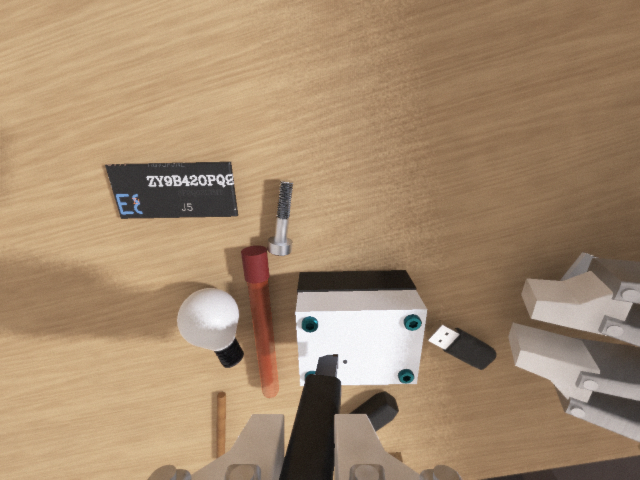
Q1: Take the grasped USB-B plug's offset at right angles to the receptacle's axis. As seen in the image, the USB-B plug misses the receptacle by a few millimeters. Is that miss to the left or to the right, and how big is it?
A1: To the left, 0.7 mm

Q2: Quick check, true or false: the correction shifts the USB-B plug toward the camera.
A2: False

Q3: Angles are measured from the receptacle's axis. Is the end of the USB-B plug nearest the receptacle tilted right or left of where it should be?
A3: right

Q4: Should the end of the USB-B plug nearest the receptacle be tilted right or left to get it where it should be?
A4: left

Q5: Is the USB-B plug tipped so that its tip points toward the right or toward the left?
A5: Its tip points toward the right.

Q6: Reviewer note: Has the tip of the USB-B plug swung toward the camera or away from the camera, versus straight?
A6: The tip has swung 3° away from the camera.
